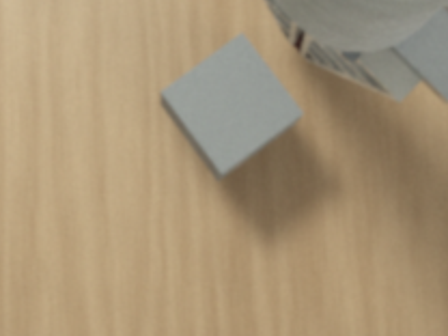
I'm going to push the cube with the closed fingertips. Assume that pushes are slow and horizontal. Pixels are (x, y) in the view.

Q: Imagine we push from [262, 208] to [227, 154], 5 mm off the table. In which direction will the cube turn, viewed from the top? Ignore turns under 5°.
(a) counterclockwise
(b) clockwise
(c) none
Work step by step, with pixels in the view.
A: In the view, it goes mostly up.
The center of mass is at [229, 109]. Projected to the push's height, it's at [227, 113].
The push's line passes left of the center of mass.
Pushing up, left of the center of mass, turns it clockwise.
Answer: b
